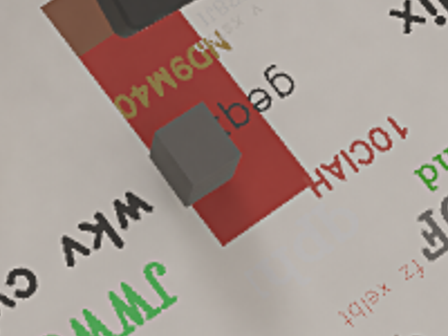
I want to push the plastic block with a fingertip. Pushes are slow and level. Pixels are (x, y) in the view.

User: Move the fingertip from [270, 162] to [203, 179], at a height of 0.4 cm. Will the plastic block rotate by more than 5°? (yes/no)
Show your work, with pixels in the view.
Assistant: In the view, it goes mostly left.
The center of mass is at [194, 155]. Projected to the push's height, it's at [191, 164].
The push's line passes below the center of mass.
Pushing left, below the center of mass, turns it clockwise.
Answer: yes
